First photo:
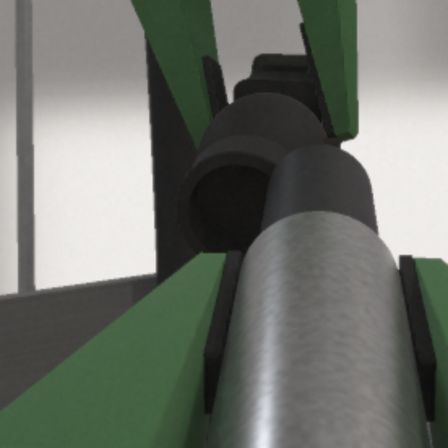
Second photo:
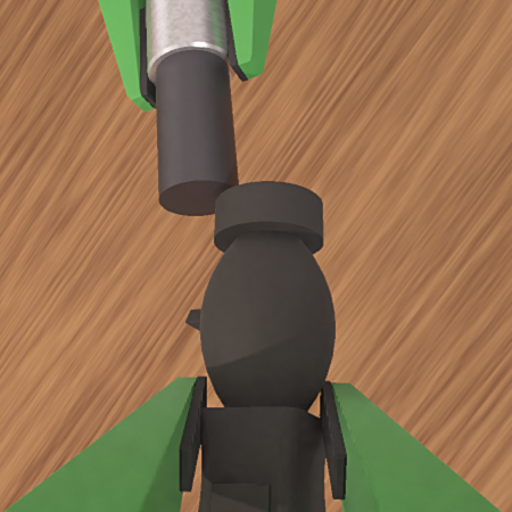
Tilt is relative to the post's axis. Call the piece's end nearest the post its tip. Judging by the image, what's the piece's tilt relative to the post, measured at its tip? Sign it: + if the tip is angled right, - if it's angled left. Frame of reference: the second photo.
6°

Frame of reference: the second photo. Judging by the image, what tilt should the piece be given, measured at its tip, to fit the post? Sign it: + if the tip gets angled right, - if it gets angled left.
-6°

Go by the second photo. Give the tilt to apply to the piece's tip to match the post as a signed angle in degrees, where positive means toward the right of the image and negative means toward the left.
-6°

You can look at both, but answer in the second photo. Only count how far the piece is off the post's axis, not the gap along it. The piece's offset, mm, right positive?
14.3 mm

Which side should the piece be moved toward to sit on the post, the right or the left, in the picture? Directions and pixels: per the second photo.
left

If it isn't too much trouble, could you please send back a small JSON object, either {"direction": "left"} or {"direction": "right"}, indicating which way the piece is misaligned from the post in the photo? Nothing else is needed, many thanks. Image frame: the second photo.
{"direction": "right"}
